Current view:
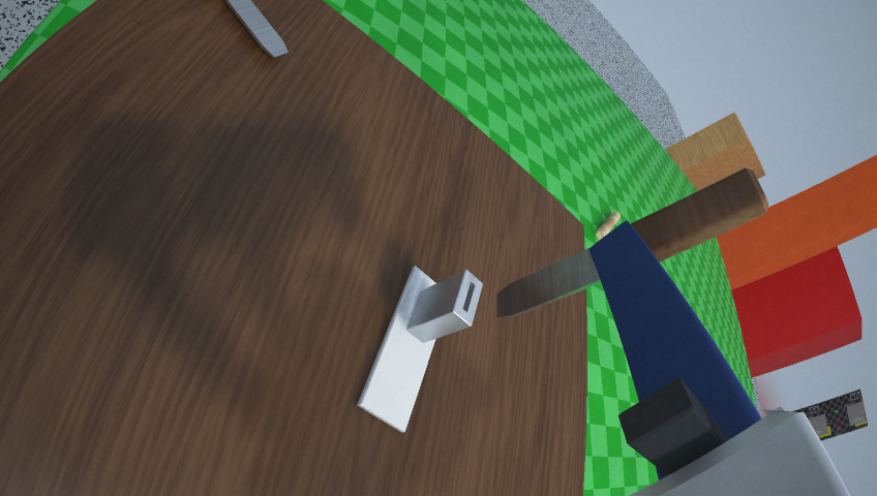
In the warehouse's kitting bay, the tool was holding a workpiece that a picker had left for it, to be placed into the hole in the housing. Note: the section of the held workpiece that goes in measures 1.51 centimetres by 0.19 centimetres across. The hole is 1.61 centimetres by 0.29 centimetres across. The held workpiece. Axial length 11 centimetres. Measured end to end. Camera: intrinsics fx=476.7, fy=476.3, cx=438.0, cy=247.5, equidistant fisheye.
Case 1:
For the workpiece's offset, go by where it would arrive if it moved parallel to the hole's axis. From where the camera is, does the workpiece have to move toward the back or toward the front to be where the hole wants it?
back

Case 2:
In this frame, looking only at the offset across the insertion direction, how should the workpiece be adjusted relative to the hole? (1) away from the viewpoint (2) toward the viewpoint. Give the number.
1

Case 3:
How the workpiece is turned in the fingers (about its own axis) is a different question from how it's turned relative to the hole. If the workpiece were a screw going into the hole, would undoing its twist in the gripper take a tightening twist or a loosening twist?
It would take a tightening twist of 12.5 degrees.

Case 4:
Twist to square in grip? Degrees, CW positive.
+12.5°

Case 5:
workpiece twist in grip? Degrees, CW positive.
-12.5°

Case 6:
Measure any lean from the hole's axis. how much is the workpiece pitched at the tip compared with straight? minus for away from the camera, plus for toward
+5.5°

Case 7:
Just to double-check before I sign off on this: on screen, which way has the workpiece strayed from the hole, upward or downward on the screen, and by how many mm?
Downward, 8.3 mm

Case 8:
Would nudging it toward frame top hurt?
No

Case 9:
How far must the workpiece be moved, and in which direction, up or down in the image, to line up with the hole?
8.3 mm up

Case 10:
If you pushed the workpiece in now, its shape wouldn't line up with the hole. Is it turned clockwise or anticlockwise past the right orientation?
It's turned anticlockwise past it.

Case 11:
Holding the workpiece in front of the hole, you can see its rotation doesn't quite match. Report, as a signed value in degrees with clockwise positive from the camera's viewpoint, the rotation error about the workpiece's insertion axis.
-12.4 degrees
